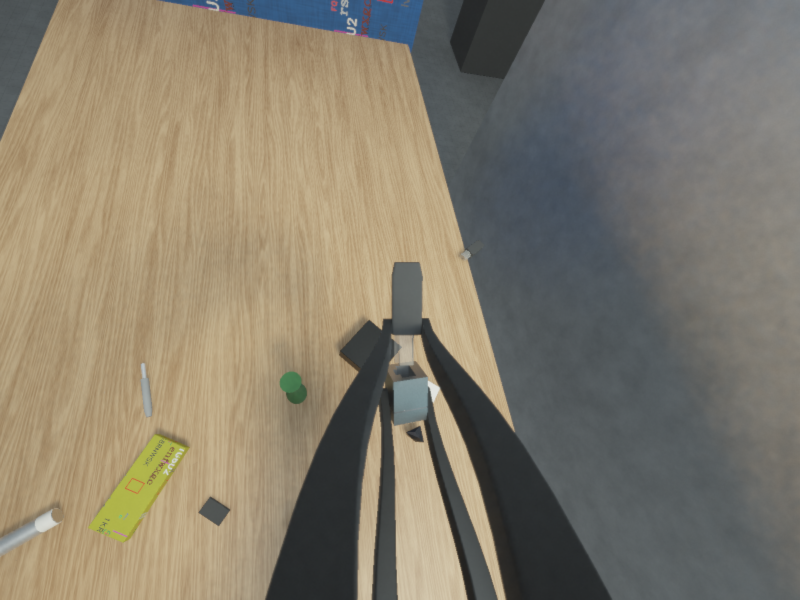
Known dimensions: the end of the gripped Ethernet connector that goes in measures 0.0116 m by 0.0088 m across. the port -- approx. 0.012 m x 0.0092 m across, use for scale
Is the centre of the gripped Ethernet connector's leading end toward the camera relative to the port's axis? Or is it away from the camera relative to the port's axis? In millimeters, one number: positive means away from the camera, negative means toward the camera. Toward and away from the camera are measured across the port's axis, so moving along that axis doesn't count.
0
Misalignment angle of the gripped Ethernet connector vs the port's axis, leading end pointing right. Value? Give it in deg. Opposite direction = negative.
0
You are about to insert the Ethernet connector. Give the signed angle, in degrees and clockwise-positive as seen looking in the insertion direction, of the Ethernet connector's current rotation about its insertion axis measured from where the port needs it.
+16°
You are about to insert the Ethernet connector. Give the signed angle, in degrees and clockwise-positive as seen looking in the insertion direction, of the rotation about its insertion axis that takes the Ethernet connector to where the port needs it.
-16°
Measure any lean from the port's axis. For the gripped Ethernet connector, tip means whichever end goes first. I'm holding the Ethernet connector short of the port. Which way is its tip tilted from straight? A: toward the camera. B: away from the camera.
A
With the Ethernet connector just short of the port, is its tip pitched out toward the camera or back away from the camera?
Out toward the camera
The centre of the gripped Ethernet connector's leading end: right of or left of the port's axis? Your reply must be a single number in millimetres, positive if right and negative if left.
0
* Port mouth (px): (405, 370)
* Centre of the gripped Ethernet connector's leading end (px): (405, 361)
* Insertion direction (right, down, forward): [0.00, 0.96, 0.27]
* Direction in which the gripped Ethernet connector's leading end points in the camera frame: [0.00, 0.99, 0.16]
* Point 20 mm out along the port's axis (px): (405, 332)
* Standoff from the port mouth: 5 mm
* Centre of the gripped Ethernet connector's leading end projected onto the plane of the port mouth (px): (405, 370)
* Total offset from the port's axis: 0 mm
